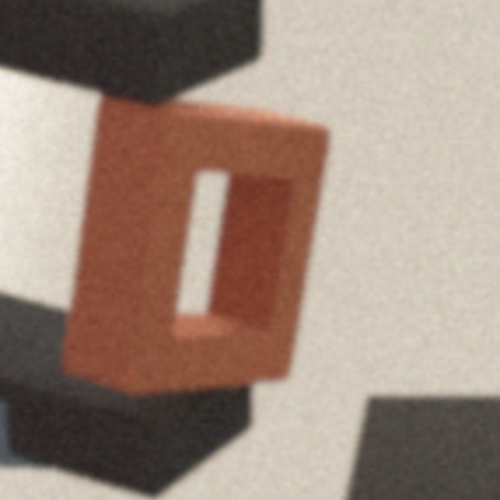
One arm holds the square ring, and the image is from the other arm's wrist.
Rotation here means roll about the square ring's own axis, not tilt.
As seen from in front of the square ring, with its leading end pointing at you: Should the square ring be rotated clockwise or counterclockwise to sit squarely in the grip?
Counterclockwise
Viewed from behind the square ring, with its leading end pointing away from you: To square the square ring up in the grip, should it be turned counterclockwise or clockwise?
Clockwise
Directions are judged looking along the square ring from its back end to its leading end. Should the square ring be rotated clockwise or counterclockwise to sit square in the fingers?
Clockwise
